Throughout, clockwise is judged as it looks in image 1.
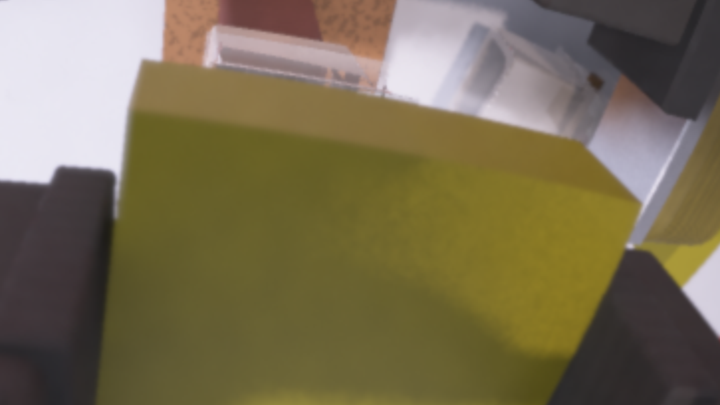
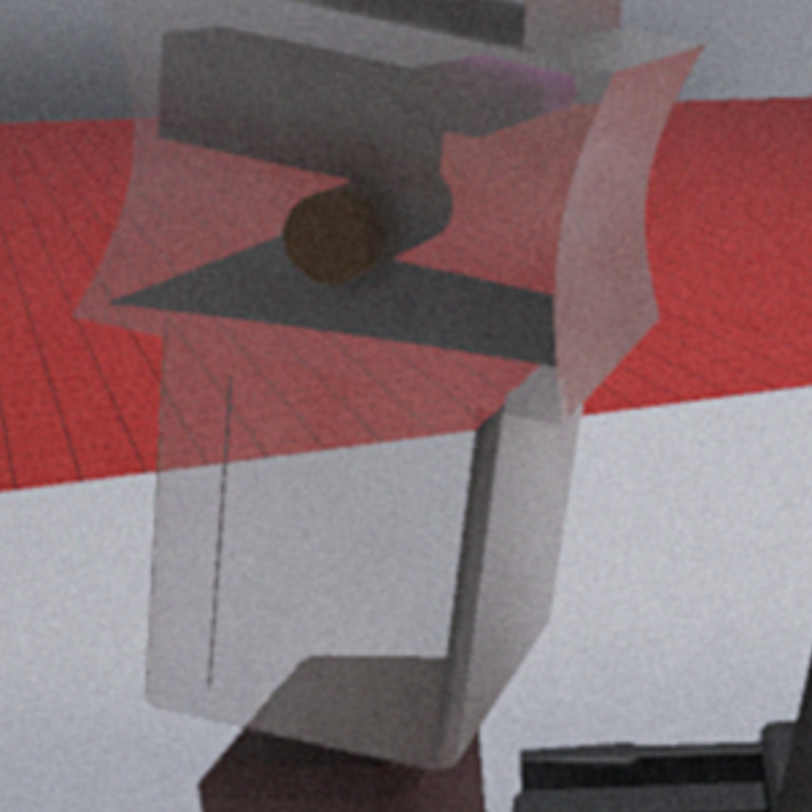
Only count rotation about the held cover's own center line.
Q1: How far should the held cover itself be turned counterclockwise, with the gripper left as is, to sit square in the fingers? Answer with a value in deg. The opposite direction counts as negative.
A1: 3
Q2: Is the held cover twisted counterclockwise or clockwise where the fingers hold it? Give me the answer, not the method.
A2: Clockwise
